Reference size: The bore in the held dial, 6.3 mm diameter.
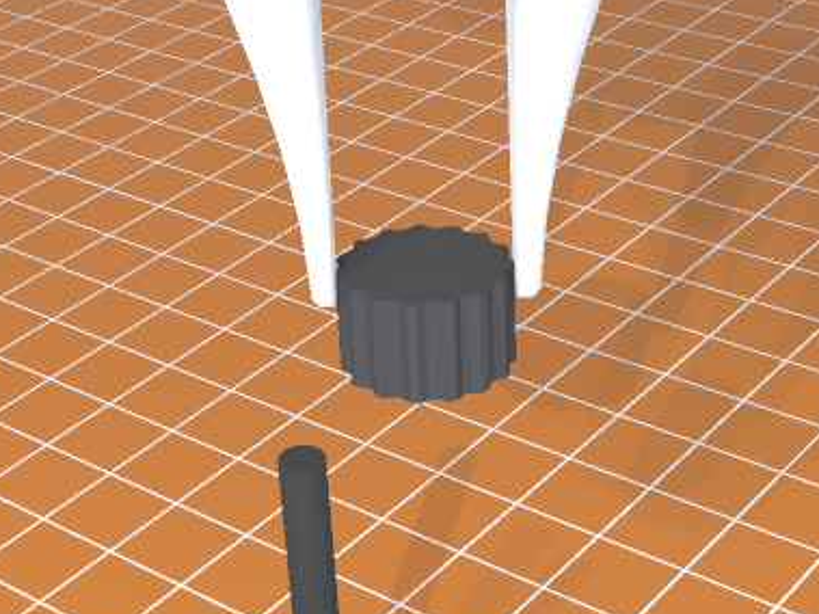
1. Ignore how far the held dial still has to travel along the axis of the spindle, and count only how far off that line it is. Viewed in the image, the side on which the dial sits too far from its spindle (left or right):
Right
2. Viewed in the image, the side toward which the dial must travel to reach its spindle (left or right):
Left
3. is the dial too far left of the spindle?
no
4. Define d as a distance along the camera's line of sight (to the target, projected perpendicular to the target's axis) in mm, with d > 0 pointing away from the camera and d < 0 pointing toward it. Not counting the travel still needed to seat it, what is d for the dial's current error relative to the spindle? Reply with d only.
12.2
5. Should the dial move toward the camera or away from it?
toward
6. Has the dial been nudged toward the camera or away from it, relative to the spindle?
Away from it
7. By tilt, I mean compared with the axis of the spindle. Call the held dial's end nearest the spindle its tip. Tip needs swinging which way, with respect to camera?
Away from the camera.
